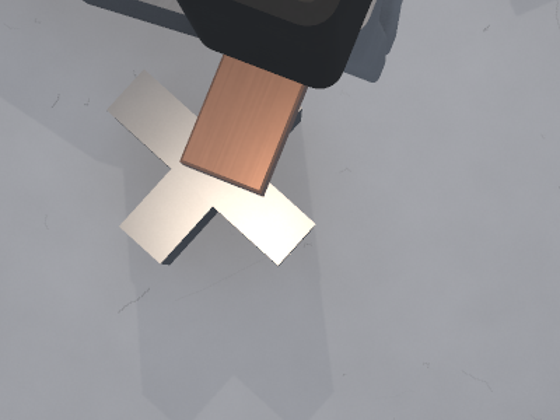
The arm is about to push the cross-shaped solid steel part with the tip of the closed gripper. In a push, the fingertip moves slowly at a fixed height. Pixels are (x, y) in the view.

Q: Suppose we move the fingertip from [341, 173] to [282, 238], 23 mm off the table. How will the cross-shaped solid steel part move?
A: It slides, and turns clockwise by about 25° (seen from above).
